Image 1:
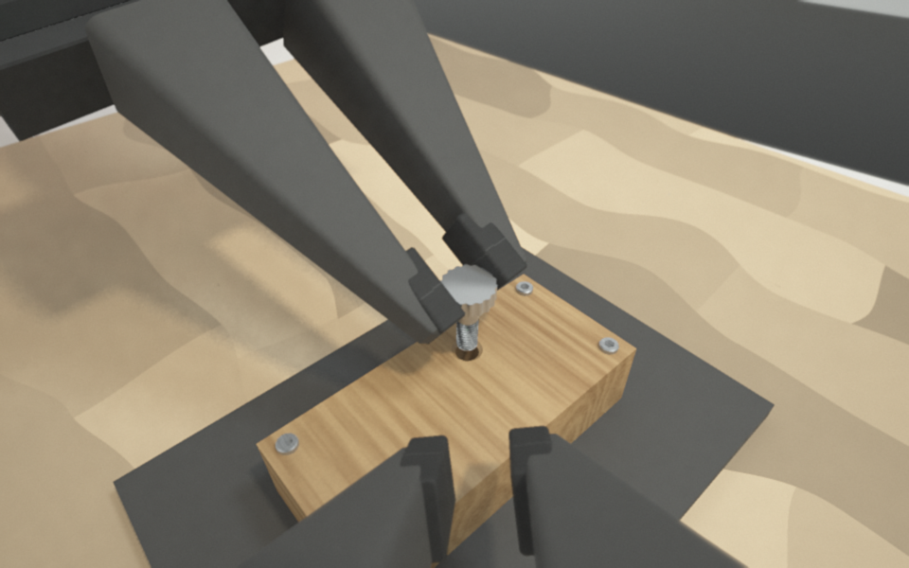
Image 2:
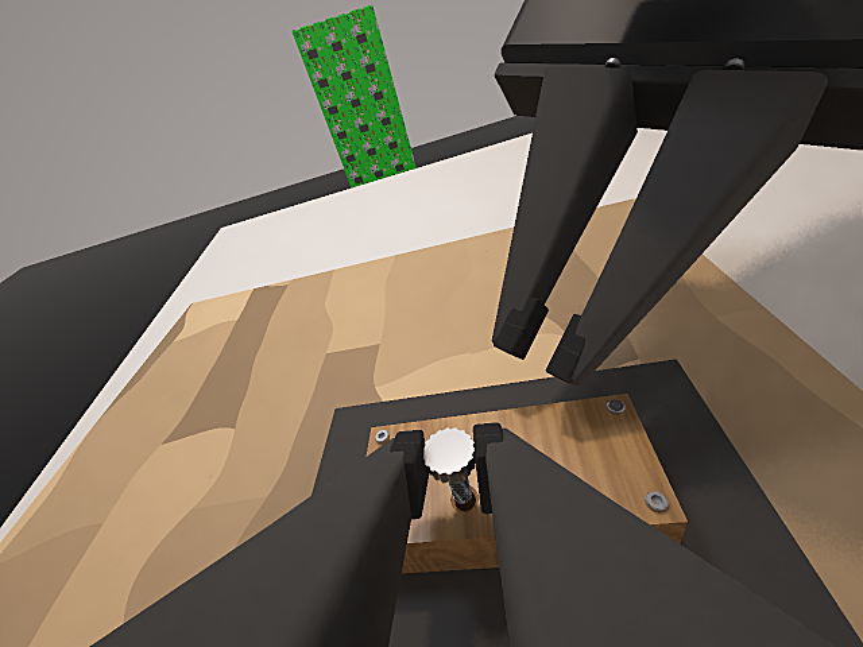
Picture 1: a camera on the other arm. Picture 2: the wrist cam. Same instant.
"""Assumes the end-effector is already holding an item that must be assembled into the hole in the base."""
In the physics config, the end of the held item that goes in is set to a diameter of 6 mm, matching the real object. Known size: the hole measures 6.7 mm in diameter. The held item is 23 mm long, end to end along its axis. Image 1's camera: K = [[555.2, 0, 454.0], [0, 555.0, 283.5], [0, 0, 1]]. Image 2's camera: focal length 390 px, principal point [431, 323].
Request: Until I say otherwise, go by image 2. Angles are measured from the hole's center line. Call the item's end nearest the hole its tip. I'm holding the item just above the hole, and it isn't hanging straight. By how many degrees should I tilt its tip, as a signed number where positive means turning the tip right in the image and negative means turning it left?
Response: 2°
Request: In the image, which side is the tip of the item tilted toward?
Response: Left
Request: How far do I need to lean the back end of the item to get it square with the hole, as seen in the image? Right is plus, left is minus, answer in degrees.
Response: -2°
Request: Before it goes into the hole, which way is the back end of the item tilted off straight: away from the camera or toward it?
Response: The back end is tilted 2° away from the camera.
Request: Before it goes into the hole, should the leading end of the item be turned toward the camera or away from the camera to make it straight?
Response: away
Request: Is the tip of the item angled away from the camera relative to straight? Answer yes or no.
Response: no
